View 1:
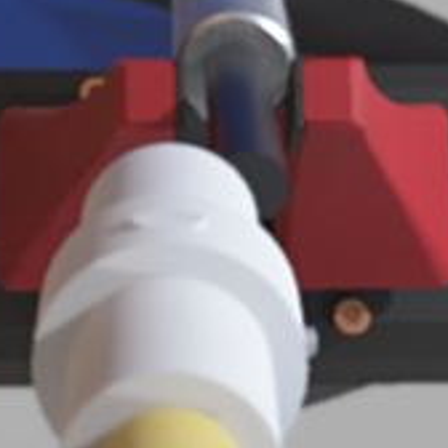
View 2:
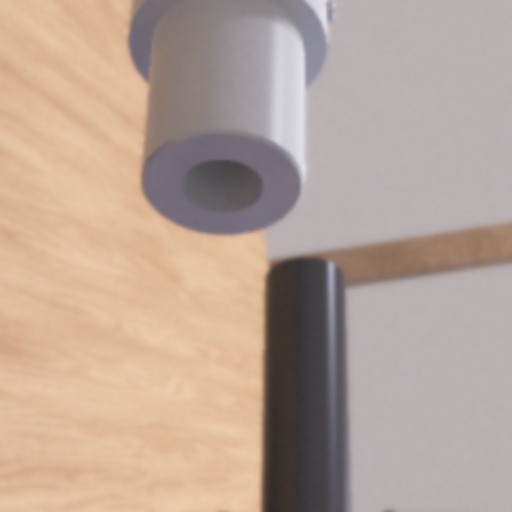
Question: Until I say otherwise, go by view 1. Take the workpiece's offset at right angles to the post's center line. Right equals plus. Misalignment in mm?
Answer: -7.3 mm

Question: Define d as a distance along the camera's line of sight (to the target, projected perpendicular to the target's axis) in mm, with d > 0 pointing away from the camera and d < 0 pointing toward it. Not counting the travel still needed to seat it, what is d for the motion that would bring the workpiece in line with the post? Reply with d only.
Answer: 1.5
